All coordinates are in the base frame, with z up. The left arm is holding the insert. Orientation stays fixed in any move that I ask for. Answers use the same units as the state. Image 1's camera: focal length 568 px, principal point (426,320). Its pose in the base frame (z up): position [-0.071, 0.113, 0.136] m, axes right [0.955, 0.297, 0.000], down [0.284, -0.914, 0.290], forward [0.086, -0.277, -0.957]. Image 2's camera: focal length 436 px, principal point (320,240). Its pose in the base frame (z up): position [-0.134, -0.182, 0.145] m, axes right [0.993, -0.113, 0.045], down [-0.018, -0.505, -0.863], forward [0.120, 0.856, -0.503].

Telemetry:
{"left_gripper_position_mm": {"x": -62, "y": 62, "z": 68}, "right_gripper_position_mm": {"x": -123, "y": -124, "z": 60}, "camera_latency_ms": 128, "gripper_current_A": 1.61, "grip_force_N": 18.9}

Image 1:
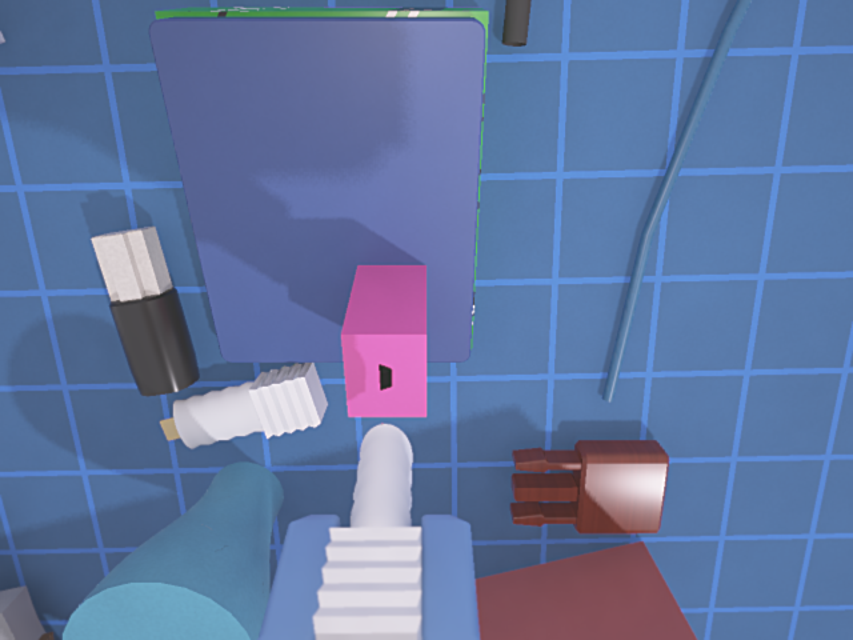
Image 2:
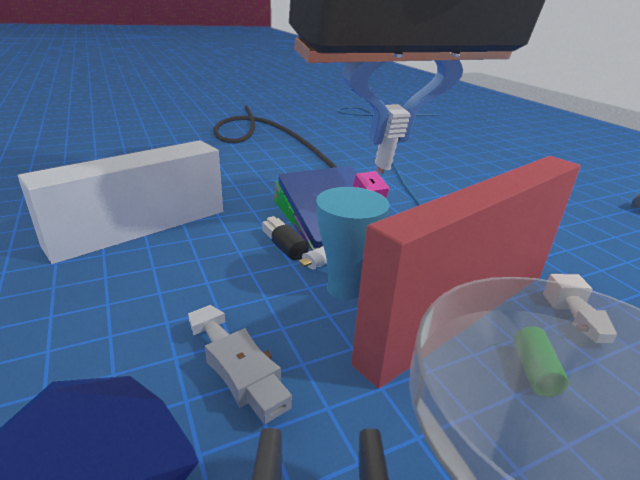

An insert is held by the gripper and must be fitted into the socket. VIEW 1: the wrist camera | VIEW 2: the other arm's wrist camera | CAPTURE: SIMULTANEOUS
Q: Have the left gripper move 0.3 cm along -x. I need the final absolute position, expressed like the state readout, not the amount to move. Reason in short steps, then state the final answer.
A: Now at {"x": -62, "y": 62, "z": 68}
Move by {"x": -3, "y": 0, "z": 0}
x: -62 - 3 = -65
y: 62 + 0 = 62
z: 68 + 0 = 68
=> {"x": -65, "y": 62, "z": 68}

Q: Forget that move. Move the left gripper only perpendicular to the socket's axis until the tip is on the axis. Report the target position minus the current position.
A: {"x": -2, "y": 4, "z": 1}
